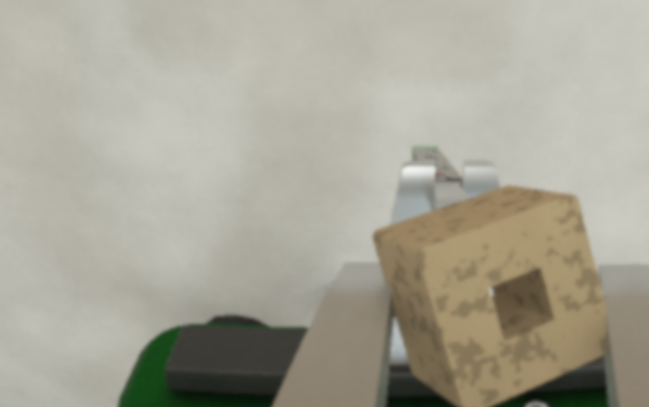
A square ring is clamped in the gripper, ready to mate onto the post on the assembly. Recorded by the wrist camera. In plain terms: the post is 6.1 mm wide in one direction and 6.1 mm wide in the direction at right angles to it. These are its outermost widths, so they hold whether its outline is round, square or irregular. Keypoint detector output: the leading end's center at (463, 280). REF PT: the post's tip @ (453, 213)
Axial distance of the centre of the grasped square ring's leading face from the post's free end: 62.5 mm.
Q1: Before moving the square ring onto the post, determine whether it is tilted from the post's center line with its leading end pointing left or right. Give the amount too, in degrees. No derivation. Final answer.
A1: Left, 19°
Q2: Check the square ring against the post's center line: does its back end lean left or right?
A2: Right
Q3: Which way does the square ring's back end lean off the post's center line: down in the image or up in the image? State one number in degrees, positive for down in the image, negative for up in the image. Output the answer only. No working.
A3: -2
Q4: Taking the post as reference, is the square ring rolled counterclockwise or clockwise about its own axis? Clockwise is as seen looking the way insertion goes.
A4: Counterclockwise
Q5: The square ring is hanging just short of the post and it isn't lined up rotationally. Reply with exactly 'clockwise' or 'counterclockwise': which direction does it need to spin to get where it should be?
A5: clockwise
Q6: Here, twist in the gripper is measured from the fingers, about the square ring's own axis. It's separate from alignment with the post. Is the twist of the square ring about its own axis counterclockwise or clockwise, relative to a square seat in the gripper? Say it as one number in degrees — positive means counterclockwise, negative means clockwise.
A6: 16
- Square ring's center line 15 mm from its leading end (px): (517, 302)
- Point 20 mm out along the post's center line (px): (461, 229)
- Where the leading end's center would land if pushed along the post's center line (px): (436, 212)
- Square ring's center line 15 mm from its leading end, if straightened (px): (475, 309)
